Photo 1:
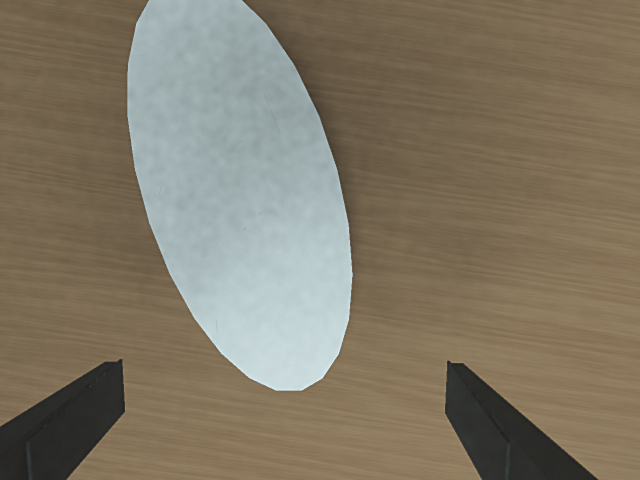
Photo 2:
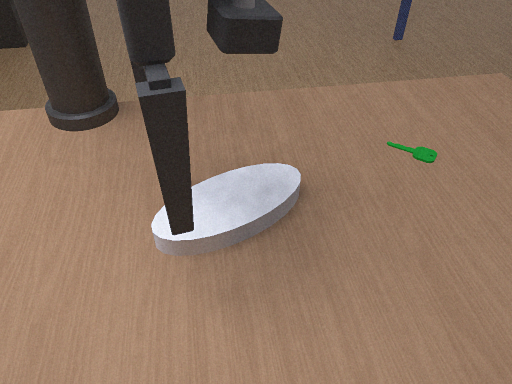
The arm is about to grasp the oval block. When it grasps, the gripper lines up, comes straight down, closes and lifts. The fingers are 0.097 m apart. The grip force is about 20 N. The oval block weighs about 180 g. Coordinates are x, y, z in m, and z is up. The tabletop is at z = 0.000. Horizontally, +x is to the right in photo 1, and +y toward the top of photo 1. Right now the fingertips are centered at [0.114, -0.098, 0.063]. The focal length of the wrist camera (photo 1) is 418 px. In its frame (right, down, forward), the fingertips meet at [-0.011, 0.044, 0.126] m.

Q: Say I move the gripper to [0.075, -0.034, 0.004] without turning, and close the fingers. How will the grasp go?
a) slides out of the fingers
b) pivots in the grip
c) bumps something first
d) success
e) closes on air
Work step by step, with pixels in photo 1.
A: Open fingertips: [89, 175] and [319, 177]
Their height above the table: 0.004 m
Way in: a finger hits the oval block at [319, 197].
Answer: c

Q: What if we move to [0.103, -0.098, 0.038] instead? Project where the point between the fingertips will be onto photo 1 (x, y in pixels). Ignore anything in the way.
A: [262, 353]

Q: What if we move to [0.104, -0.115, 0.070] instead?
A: [250, 451]

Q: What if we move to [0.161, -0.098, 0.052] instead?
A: [431, 371]

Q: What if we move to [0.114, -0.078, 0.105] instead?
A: [266, 389]

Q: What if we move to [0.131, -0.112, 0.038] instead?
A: [338, 389]

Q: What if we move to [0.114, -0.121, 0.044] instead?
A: [290, 421]
